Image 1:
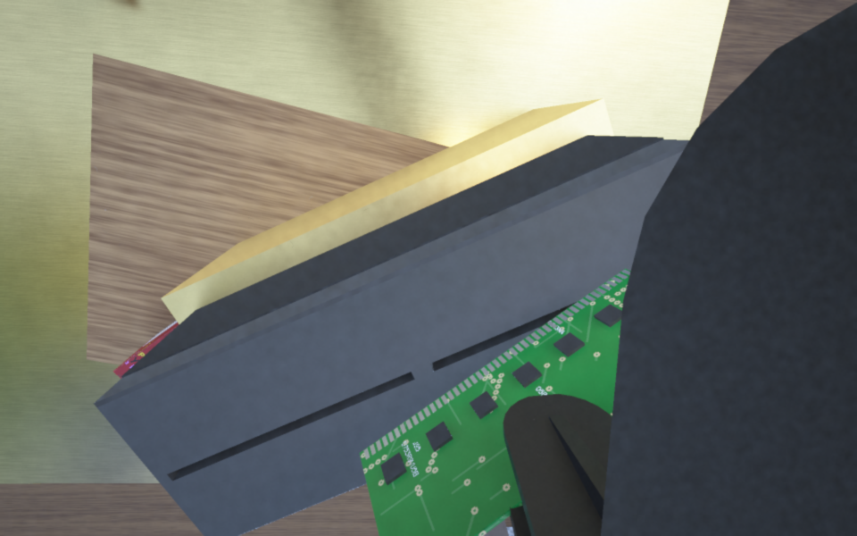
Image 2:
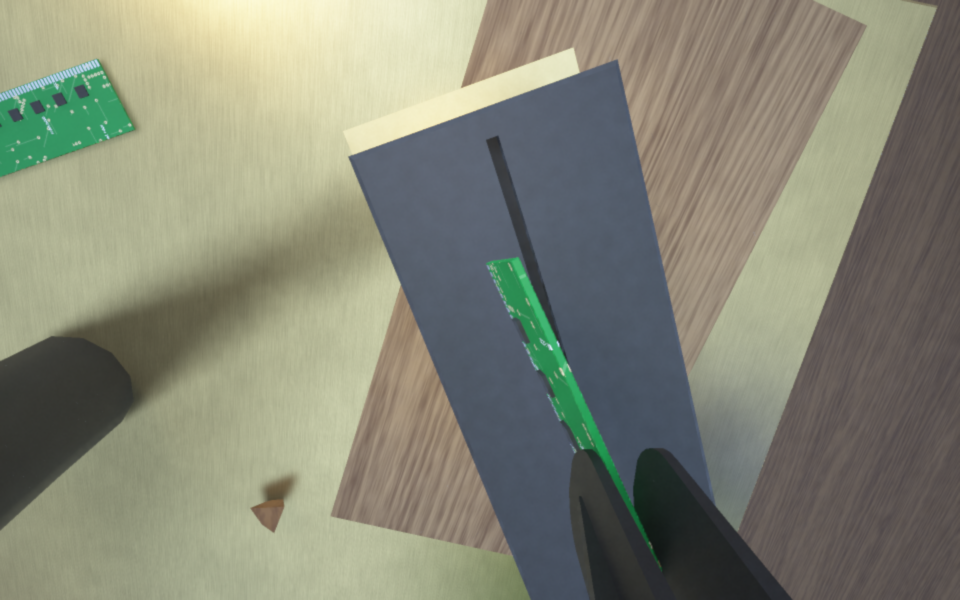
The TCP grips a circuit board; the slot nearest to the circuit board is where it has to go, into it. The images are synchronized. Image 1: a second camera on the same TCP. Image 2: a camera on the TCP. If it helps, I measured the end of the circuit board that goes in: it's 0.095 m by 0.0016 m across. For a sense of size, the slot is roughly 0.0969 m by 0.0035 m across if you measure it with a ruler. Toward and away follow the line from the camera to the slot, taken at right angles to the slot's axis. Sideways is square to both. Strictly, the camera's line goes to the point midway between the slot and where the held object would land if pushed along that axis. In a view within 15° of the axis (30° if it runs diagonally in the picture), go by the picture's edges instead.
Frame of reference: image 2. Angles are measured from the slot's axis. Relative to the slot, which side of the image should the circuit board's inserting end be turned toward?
Right
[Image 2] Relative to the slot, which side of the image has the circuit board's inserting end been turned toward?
Left
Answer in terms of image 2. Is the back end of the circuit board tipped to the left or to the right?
right
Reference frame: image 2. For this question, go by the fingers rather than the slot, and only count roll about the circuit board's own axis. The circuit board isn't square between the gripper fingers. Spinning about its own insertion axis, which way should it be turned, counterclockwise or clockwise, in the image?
clockwise
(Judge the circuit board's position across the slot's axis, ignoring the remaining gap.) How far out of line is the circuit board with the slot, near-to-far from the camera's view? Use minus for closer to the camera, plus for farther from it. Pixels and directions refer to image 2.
+24.9 mm
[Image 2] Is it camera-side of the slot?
No.
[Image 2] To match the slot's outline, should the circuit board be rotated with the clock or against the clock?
with
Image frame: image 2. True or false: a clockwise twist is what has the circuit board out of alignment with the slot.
False
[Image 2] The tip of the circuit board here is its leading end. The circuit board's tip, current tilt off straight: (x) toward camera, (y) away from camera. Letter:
y
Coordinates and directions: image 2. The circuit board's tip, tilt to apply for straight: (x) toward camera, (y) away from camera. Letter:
x
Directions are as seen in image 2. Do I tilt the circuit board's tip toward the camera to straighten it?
Yes.
